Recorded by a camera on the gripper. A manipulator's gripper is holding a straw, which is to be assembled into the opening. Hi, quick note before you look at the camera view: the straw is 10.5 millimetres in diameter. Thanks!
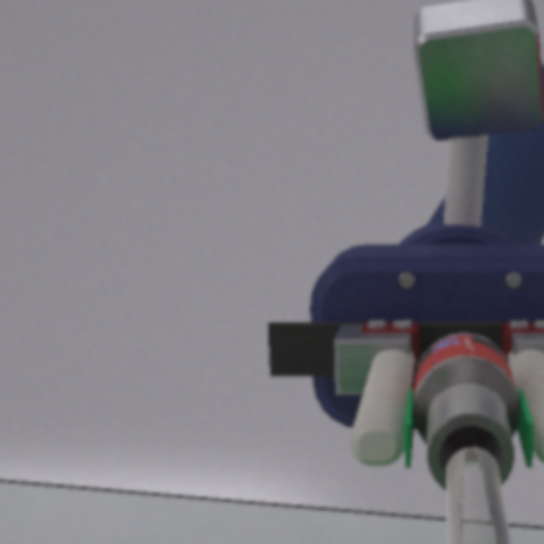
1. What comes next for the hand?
It's lined up and straight, so guide it straight in.
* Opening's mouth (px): [470, 456]
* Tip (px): [472, 473]
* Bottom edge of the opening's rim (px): [470, 487]
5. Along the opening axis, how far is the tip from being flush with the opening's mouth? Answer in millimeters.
Unclear when looking along the axis: about 5 to 31 mm. A side view would help.
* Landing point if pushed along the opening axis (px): [470, 456]
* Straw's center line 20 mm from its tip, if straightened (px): [475, 503]
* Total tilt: 0.0°
